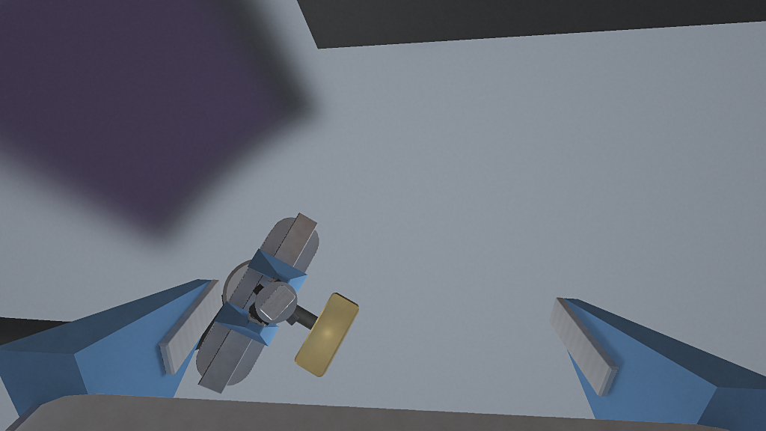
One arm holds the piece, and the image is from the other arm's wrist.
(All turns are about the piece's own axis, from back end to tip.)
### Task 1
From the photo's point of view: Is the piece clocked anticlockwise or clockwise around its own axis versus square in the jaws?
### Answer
Clockwise
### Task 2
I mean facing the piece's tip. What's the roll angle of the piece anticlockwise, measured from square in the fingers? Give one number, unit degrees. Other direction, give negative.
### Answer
-15
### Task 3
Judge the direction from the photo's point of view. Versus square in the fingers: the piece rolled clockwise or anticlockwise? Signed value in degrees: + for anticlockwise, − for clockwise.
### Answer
-15
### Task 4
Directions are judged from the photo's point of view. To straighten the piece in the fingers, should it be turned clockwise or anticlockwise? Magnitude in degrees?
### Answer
15 degrees anticlockwise
